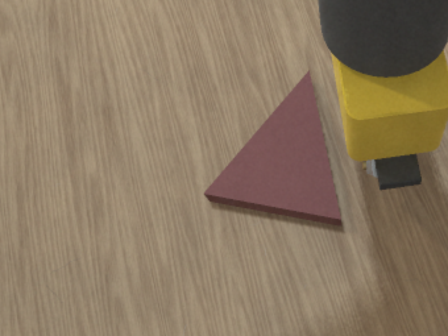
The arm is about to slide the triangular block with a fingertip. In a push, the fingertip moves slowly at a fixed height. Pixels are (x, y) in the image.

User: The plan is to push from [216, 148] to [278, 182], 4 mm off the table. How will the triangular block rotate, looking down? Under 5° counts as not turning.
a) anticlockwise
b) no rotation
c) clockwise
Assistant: a
